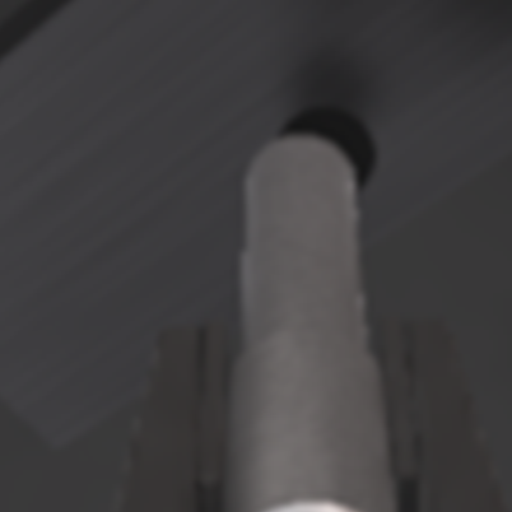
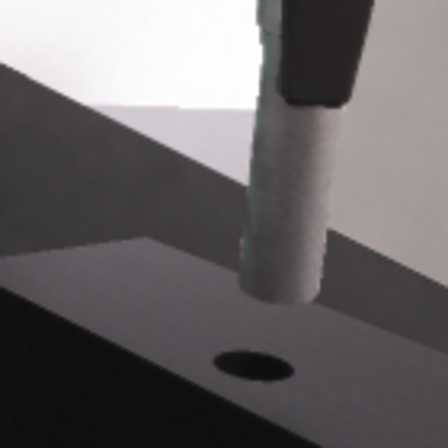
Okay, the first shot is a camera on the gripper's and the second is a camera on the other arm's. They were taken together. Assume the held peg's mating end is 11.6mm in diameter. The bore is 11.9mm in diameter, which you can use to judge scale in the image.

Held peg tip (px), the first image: (299, 182)
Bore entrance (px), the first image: (326, 153)
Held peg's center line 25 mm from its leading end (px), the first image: (303, 312)
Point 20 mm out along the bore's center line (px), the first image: (299, 236)
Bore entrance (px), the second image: (253, 365)
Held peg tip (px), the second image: (278, 285)
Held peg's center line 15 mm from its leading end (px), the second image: (289, 188)
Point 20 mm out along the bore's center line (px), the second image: (271, 232)
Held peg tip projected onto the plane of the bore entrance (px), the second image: (267, 363)
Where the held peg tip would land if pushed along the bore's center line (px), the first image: (315, 135)
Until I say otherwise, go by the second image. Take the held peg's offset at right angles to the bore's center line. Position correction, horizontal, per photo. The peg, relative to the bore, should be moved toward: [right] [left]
Left
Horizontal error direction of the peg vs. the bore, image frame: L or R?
R
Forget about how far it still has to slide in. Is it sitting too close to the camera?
No
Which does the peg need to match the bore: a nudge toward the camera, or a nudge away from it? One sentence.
It needs a nudge toward the camera.
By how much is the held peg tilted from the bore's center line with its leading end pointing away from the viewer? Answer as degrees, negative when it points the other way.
10.0
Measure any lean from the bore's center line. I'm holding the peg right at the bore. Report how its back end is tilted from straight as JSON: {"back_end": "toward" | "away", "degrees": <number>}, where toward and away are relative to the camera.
{"back_end": "toward", "degrees": 10.0}
